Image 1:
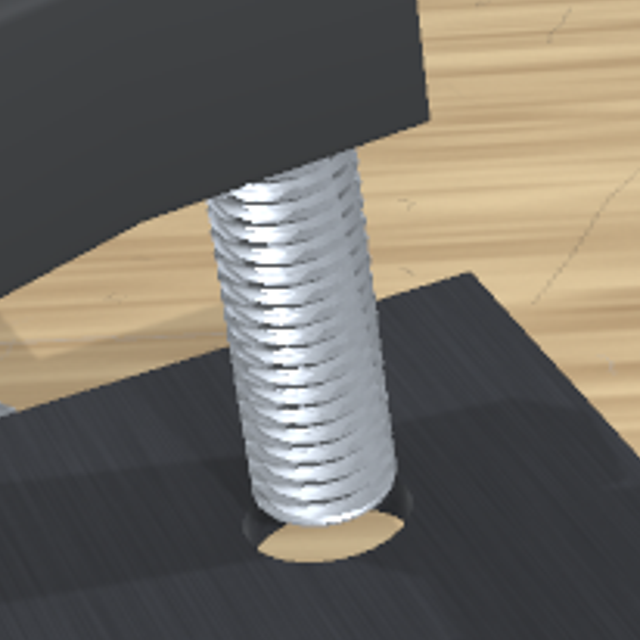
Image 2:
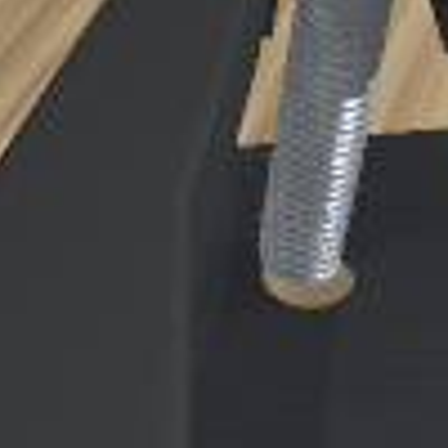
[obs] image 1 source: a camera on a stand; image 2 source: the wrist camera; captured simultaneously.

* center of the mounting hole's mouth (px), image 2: (307, 266)
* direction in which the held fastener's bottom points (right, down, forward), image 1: [0.05, 0.86, 0.51]
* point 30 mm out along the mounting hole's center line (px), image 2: (298, 66)
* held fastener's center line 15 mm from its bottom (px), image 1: (299, 304)
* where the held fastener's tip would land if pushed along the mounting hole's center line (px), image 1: (328, 505)
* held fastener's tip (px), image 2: (298, 252)

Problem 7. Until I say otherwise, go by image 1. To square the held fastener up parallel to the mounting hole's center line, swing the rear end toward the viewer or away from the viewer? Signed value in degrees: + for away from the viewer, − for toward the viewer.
9.0

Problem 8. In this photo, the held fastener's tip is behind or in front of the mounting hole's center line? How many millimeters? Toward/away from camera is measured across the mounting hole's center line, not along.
1.0 mm behind
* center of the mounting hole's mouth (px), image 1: (328, 513)
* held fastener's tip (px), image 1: (324, 480)
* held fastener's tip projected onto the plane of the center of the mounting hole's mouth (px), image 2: (299, 264)
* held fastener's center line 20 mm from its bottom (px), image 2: (321, 126)

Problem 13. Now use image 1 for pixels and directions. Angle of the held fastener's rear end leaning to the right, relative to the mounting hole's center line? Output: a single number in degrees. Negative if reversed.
0.4
